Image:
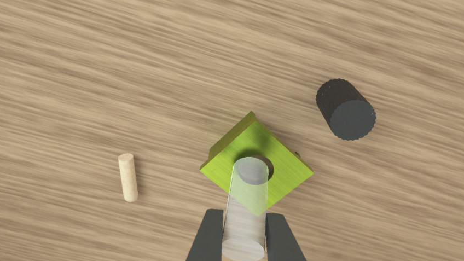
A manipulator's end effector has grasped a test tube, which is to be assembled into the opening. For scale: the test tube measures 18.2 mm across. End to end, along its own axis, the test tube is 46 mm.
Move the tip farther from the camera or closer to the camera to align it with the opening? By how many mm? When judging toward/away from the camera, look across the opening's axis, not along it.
2.8 mm farther
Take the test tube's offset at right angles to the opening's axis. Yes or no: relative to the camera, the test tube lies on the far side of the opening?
No
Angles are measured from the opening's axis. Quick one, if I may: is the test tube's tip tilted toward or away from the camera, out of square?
Toward
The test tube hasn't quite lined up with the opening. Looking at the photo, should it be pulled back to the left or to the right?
It should be pulled back to the right.
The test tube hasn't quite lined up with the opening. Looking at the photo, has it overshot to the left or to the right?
It has overshot to the left.
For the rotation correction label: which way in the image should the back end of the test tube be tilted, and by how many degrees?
Right, 8°
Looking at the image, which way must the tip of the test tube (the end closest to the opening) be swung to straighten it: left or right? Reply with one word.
left
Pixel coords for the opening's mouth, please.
[255, 170]
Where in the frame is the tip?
[250, 168]
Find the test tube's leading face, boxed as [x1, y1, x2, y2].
[235, 157, 266, 179]
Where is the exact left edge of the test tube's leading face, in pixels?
[235, 168]
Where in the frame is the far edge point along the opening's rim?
[257, 185]
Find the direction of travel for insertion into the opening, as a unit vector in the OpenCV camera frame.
[0.03, -0.42, 0.91]
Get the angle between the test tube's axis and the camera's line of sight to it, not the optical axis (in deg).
46
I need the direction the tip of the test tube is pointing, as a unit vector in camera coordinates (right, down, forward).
[0.14, -0.61, 0.78]
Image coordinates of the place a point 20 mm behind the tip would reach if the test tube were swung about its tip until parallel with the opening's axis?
[252, 192]
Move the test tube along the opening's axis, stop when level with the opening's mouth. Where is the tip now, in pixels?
[250, 166]
